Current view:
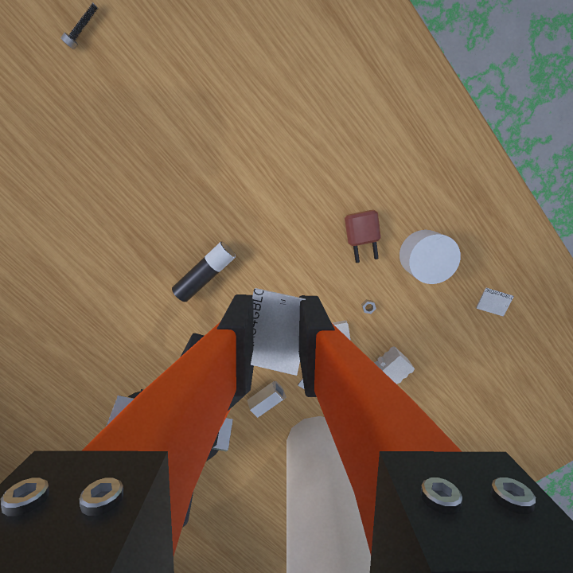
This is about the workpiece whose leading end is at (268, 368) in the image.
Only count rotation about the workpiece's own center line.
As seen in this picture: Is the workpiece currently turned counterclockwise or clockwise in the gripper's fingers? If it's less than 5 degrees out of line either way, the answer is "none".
clockwise

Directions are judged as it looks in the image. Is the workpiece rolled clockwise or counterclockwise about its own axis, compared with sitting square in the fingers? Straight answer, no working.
clockwise

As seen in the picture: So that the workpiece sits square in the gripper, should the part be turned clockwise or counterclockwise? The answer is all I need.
counterclockwise

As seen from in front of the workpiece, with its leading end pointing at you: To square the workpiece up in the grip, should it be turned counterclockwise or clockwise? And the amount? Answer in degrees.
7.7 degrees clockwise
